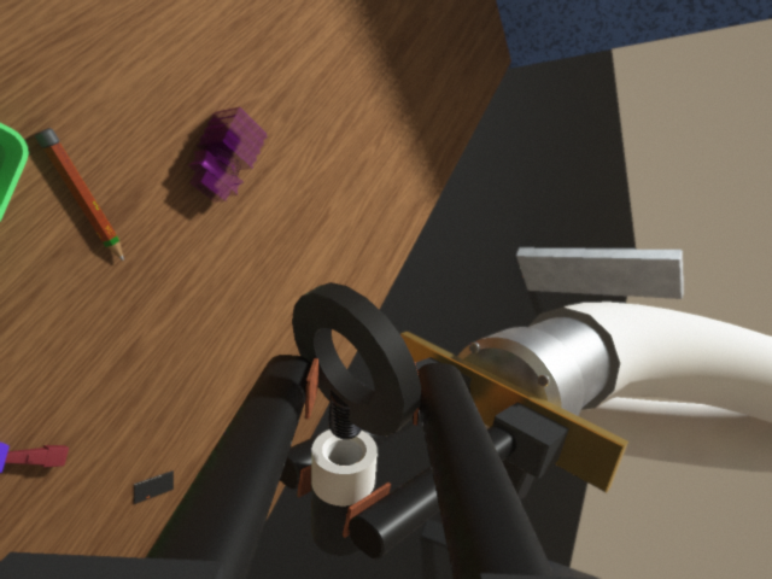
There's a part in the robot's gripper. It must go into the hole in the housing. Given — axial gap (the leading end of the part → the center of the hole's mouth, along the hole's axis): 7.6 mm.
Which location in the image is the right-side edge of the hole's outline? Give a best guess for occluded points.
(362, 449)

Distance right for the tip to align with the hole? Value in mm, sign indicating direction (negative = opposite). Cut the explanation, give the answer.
0

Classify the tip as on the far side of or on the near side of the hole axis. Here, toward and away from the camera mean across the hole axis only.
far side

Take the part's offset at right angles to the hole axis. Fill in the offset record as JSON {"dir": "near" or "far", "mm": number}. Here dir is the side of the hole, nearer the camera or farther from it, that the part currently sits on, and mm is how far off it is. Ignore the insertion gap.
{"dir": "far", "mm": 2}

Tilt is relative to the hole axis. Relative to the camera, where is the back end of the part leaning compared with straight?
Toward the camera

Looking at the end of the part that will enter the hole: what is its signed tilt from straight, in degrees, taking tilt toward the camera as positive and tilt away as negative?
-17°

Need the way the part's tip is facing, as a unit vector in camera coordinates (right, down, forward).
[-0.10, 0.73, 0.68]

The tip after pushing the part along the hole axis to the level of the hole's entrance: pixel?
(345, 445)

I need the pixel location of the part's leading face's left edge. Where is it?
(328, 424)

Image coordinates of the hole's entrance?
(344, 449)

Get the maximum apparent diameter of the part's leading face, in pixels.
34

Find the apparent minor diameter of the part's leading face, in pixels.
30

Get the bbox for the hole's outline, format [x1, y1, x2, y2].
[326, 436, 362, 462]

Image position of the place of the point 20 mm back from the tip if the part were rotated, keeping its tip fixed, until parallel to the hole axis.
(348, 366)

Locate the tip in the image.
(345, 424)
